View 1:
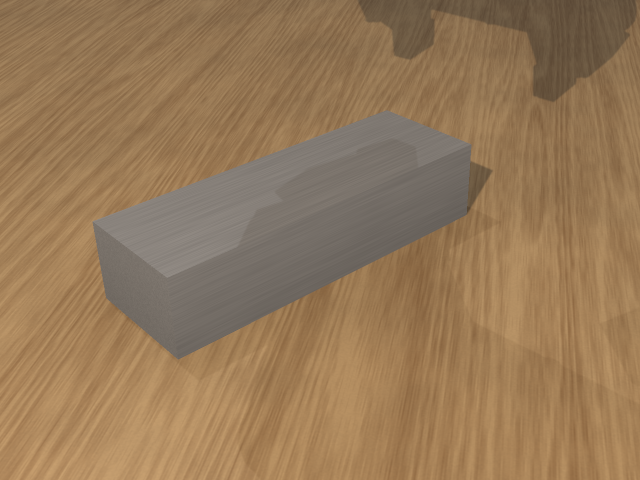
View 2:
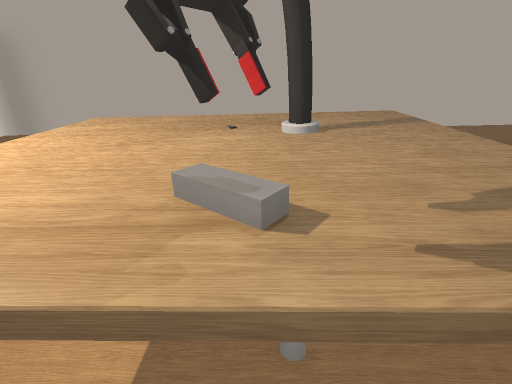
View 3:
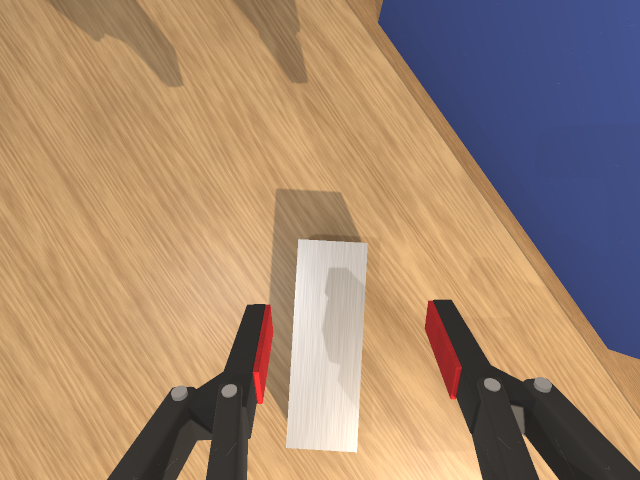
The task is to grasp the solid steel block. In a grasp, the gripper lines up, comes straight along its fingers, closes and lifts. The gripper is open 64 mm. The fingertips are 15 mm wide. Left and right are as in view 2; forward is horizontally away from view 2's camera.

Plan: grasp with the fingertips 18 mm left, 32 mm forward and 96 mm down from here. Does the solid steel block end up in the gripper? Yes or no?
Yes
